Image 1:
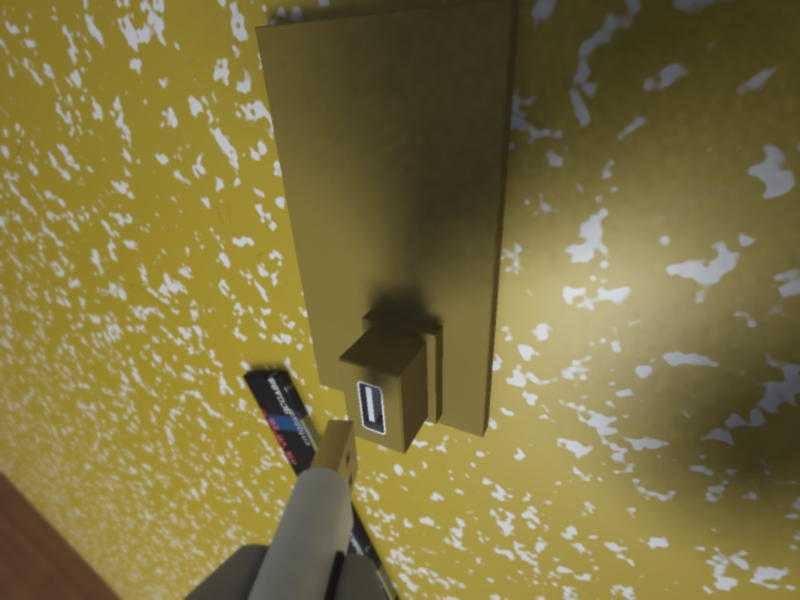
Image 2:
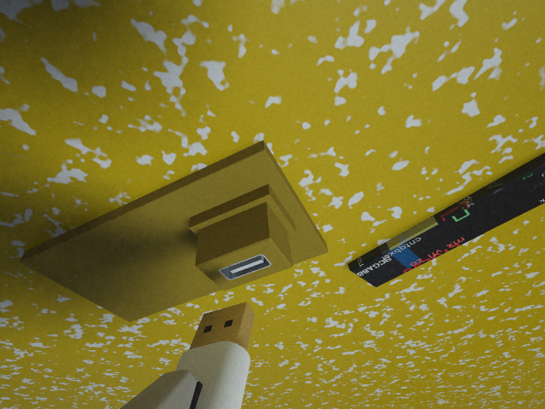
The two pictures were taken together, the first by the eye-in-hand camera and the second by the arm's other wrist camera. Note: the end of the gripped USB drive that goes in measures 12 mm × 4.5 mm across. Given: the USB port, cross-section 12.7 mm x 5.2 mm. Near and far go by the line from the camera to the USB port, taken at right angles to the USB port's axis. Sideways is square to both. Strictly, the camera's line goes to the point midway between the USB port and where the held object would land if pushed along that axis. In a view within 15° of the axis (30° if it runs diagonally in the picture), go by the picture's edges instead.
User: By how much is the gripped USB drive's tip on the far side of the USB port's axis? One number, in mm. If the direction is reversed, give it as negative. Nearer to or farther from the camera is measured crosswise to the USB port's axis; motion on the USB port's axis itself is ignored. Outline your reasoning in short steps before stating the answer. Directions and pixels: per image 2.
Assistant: Image 2: tip at (229, 314), USB port at (245, 267)
Image 1: tip at (344, 444), USB port at (371, 408)
Let g be the gap along the axis, d the offset away from image 2's camera, and s the offset to the right in image 2
s ≈ -4.0 mm
In image 2 it looks 10.6 mm out along the axis: 0.82 g + 0.58 d + 0.02 s = 10.6
In image 1 it looks 0.0 mm across the axis (right is positive): -1.0 d + 0.03 s = 0.0
Solving: g = 13.1 mm, d = -0.1 mm
Answer: -0.1
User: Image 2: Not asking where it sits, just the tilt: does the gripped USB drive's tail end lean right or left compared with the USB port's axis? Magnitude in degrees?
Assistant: 13 degrees left
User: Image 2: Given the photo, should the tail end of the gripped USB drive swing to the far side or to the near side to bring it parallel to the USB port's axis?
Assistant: Far side
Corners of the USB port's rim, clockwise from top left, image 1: (358, 381), (380, 388), (384, 433), (364, 426)
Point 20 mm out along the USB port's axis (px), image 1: (314, 481)
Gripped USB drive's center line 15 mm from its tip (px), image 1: (321, 517)
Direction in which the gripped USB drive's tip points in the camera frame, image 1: [0.12, -0.45, 0.88]
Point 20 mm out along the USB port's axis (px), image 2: (247, 342)
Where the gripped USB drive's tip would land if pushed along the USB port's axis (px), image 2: (229, 267)
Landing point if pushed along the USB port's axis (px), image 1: (379, 398)
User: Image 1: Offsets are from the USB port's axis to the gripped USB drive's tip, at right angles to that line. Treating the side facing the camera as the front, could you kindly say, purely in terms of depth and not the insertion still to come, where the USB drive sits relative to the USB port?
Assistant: In front of it
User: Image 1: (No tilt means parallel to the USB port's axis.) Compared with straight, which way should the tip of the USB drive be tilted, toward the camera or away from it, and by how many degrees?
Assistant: Toward the camera, 14°
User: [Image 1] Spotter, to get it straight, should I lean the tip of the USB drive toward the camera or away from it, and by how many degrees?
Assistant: Toward the camera, 14°
